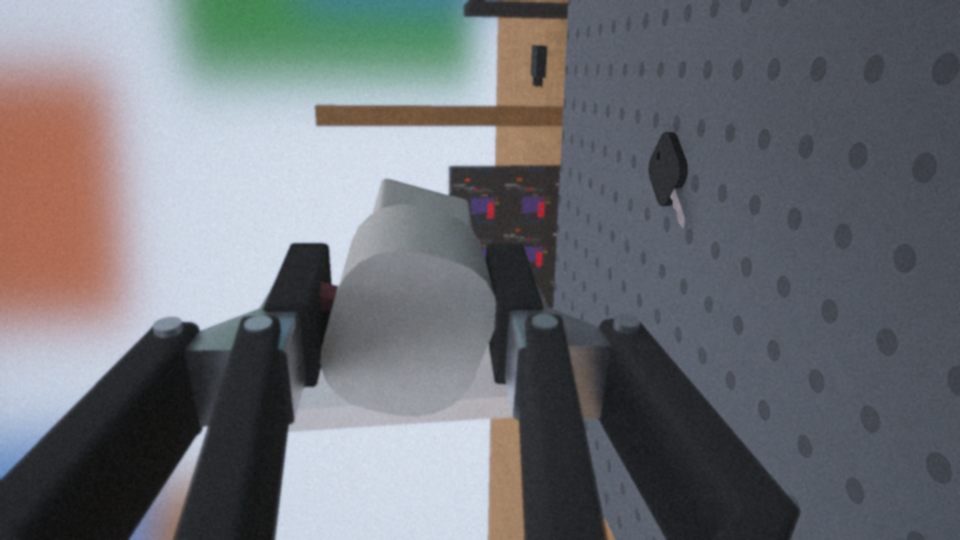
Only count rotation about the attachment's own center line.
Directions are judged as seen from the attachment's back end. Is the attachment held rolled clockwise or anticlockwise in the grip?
Clockwise

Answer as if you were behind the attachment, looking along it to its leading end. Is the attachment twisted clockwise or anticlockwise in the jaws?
Clockwise
